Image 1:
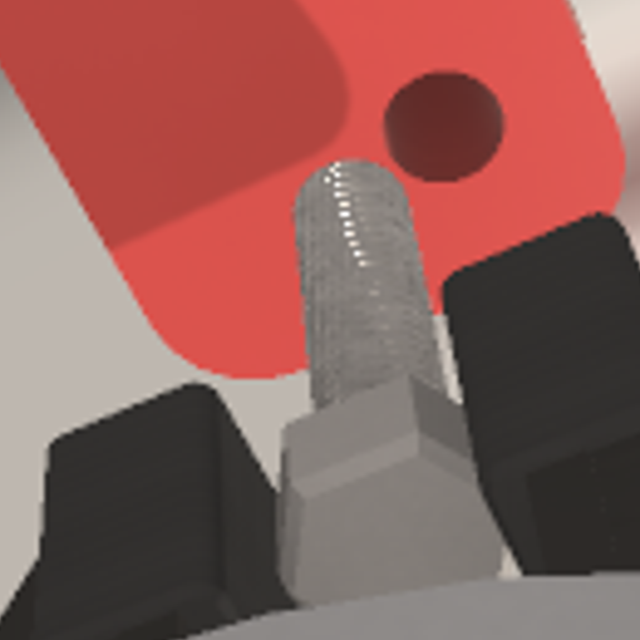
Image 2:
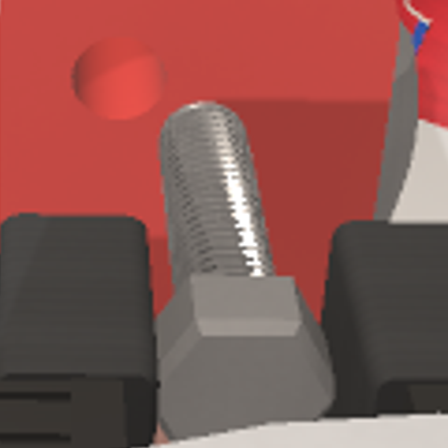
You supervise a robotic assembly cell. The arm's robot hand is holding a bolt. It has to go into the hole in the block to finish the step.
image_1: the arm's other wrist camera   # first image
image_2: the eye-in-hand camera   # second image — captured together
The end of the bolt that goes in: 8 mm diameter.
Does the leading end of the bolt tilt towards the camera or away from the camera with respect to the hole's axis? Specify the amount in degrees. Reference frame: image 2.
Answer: Away, 2°

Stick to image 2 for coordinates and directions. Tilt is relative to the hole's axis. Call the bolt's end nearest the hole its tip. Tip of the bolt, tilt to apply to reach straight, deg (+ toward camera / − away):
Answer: 2°

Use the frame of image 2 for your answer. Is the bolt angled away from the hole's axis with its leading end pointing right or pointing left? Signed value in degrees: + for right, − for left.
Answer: 0

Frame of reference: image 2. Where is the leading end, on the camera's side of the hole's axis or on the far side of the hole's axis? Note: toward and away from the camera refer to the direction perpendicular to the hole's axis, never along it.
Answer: Far side

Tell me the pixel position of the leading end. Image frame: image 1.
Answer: (350, 208)

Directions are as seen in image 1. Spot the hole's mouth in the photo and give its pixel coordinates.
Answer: (443, 127)

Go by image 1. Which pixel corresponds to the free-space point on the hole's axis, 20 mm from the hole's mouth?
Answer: (475, 266)

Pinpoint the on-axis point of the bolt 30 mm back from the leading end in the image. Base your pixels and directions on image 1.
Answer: (390, 472)

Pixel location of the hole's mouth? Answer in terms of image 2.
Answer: (118, 78)

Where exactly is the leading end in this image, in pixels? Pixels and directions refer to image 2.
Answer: (202, 139)

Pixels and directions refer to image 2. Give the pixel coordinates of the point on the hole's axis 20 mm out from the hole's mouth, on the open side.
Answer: (126, 195)

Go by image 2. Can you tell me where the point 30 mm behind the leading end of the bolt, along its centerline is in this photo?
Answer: (232, 339)

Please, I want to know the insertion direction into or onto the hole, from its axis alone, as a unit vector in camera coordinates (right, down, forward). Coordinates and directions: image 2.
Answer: [0.04, -0.55, 0.84]

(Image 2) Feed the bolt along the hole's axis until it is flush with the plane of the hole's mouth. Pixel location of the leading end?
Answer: (195, 92)

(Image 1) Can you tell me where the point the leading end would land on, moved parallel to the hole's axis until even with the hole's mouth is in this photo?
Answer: (343, 153)
